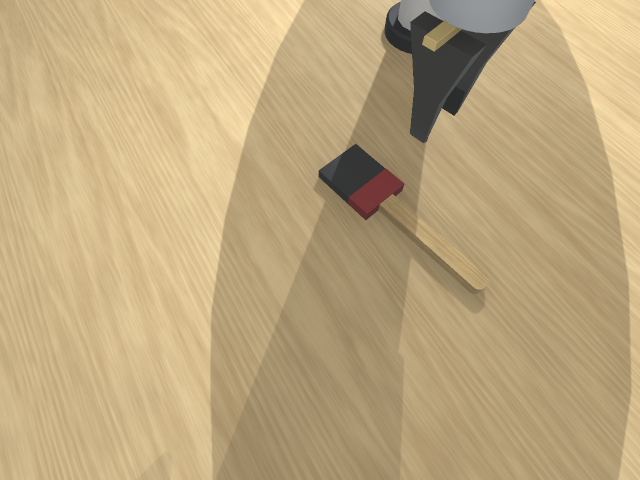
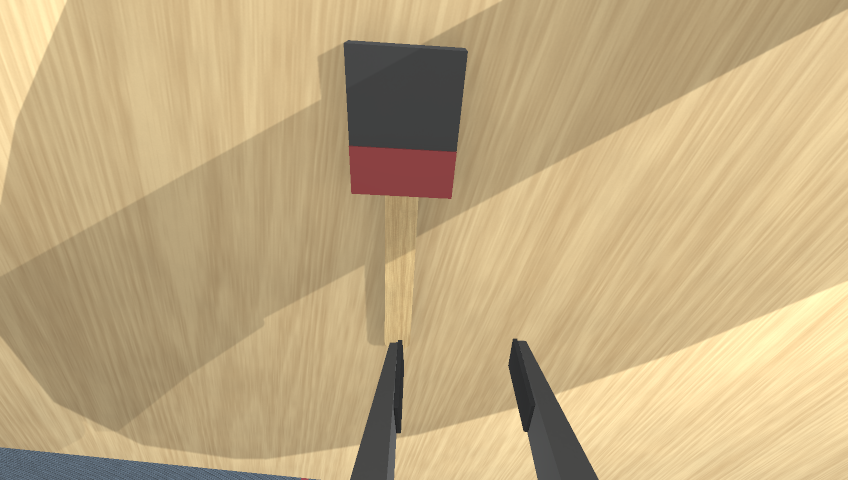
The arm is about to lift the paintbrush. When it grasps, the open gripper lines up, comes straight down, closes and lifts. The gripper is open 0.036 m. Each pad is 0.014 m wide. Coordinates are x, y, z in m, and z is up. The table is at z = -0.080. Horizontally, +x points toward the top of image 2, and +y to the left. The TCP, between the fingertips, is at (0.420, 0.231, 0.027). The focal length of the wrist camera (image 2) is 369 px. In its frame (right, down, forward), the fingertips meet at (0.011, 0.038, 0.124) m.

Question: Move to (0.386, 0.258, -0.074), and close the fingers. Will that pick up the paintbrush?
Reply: Yes.
